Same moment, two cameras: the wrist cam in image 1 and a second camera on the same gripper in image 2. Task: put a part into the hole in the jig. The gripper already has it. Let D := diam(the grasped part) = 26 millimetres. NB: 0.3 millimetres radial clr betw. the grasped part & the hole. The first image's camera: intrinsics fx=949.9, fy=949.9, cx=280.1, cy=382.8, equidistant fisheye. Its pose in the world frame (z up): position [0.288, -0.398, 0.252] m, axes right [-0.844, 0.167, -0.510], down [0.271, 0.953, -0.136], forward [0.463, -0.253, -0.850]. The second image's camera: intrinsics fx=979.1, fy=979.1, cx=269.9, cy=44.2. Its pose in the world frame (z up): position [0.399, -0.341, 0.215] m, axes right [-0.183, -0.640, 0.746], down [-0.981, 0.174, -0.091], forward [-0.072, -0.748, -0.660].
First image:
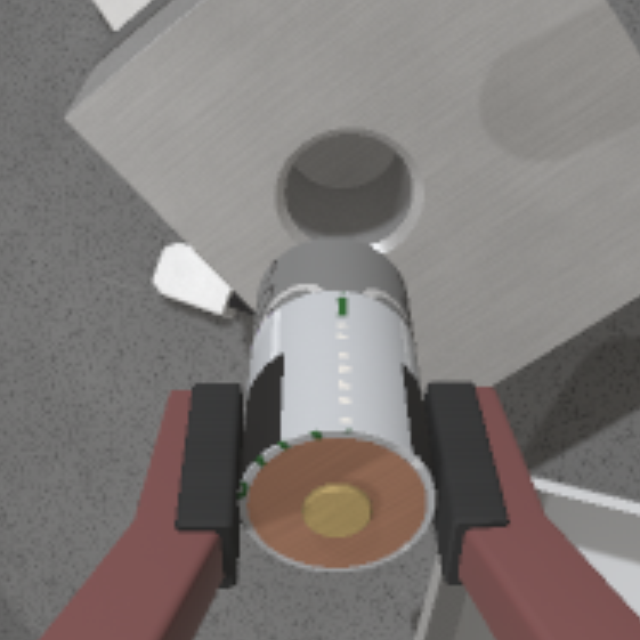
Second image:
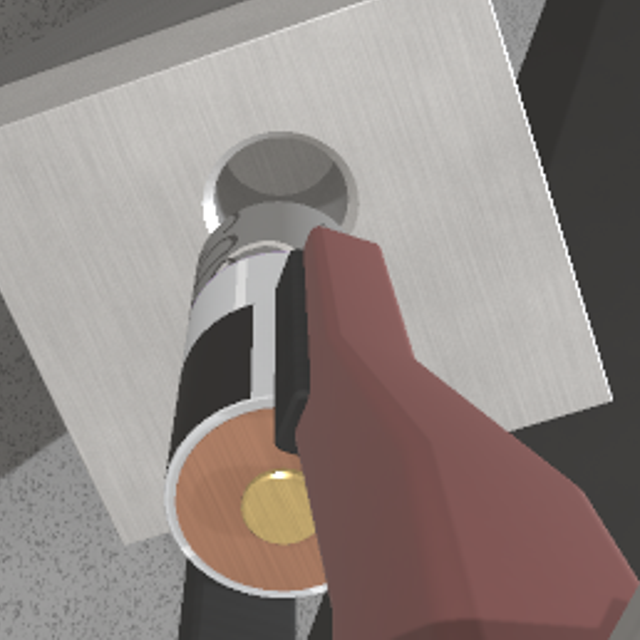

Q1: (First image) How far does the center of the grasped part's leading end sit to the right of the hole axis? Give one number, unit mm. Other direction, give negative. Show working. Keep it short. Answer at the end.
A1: Tip at (332,303), hole at (349,197)
Gap along the axis ≈ 37.6 mm
Pushed straight in, it lands at (325,207)
Its miss has a component of 24.7 px to the left
Scale that way ≈ 4.88 px/mm
Offset = 24.7 / 4.88 = 5.1 mm
Answer: -5.1

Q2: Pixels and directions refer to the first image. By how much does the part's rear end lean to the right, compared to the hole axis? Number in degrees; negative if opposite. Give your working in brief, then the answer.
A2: Tip at (332,303)
50 mm back along its center line: (337,507)
If it were straight, that would be at (344,507)
The difference has a component of 7.6 px to the left
At about 7.7 px/mm, that's 7.6 / 7.7 = 1.0 mm
Its rear end leans asin(1.0 / 50) = 1° that way, so its tip points to the right
Answer: -1

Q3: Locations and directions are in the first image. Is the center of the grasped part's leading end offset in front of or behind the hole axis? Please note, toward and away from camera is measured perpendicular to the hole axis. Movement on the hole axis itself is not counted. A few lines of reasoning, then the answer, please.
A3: The first image: tip at (332,303), hole at (349,197)
The second image: tip at (278,276), hole at (280,204)
Let g be the gap along the axis, d the offset away from the first image's camera, and s the offset to the right in the first image
s ≈ -5.1 mm
In the first image it looks 17.7 mm out along the axis: 0.43 g + 0.9 d + 0.03 s = 17.7
In the second image it looks 11.2 mm out along the axis: 0.43 g - 0.22 d + 0.88 s = 11.2
Solving: g = 37.5 mm, d = 1.9 mm
Answer: Behind
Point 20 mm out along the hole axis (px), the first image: (355,243)
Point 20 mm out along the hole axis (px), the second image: (281,253)
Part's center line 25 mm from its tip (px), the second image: (280,368)
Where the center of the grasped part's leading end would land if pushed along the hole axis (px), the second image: (277,179)
